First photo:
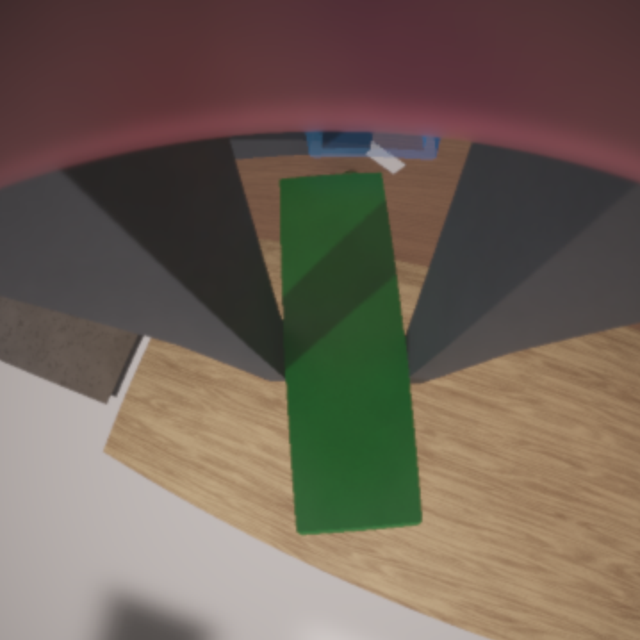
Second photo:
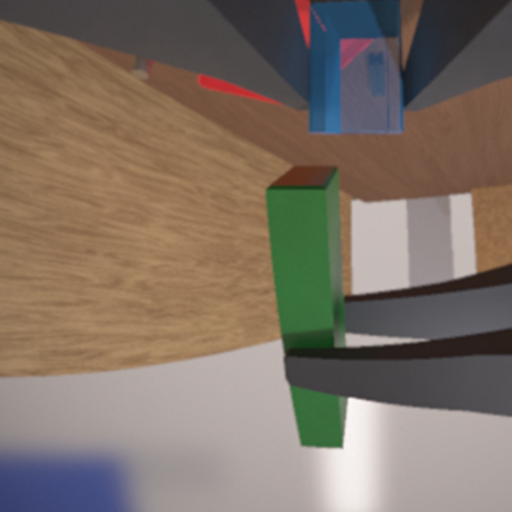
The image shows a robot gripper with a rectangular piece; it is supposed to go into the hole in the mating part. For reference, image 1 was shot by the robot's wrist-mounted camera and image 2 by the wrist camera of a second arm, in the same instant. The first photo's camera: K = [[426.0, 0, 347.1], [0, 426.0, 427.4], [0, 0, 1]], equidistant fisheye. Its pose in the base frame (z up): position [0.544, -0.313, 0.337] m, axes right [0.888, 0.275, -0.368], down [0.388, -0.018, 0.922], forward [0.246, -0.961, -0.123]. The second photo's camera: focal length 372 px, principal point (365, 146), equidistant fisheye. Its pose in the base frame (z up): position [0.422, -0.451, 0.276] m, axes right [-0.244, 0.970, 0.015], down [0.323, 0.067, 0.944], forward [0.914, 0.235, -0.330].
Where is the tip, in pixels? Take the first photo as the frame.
(331, 187)
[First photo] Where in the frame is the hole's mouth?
(373, 129)
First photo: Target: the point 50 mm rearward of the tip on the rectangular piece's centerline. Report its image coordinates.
(341, 315)
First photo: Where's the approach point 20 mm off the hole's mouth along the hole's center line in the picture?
(374, 171)
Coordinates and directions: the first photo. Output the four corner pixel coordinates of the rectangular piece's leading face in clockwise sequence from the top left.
(283, 178), (377, 172), (374, 198), (288, 203)
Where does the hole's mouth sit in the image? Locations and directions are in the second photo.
(361, 132)
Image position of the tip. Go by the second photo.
(306, 174)
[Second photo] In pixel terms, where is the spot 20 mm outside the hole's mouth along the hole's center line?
(361, 188)
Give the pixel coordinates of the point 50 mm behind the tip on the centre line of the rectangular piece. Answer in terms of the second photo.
(315, 308)
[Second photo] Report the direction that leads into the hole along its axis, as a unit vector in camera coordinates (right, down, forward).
[-0.01, -1.00, -0.02]
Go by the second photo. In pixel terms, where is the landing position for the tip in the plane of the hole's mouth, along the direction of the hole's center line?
(305, 133)
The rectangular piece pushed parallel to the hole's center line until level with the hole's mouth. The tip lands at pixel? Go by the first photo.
(332, 161)
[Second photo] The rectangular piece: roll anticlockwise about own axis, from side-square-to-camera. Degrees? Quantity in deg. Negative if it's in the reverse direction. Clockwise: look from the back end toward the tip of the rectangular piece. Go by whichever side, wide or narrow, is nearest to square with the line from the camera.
11
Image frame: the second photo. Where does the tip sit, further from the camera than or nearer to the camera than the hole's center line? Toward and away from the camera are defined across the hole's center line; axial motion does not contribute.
Nearer
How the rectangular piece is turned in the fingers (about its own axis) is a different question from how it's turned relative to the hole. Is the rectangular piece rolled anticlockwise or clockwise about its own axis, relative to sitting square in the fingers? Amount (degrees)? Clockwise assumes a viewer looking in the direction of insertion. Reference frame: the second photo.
0 deg
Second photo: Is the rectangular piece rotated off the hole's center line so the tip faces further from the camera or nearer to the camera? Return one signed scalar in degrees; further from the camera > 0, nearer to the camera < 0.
-6
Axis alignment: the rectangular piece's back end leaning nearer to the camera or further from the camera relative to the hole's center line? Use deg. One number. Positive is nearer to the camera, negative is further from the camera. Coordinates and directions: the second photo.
-6
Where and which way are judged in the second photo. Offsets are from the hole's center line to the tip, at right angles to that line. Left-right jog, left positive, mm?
-18.8 mm
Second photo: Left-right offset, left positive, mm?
18.8 mm
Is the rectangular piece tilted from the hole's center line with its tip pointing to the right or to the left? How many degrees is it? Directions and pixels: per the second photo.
Left, 1 deg
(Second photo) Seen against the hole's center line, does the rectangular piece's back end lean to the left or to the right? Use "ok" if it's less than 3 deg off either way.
ok
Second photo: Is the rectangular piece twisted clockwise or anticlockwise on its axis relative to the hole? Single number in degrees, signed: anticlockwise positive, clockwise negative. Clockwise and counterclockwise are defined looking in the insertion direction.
-2
